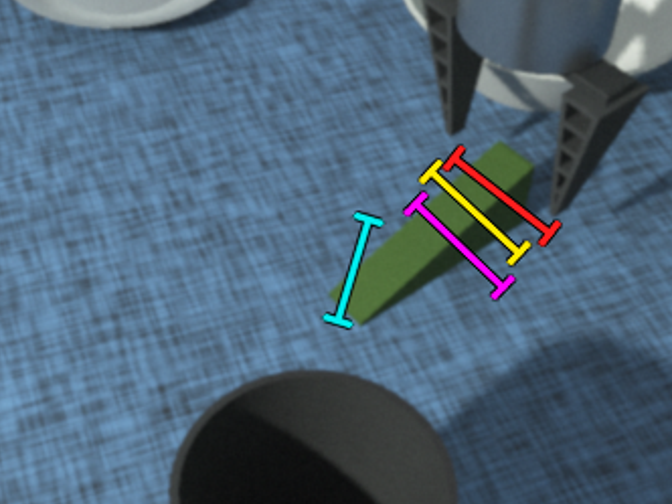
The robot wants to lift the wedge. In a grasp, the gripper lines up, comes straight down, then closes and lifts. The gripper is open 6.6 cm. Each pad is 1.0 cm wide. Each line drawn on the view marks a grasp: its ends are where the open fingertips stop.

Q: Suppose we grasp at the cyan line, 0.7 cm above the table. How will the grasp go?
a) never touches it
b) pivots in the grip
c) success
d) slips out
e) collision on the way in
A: d
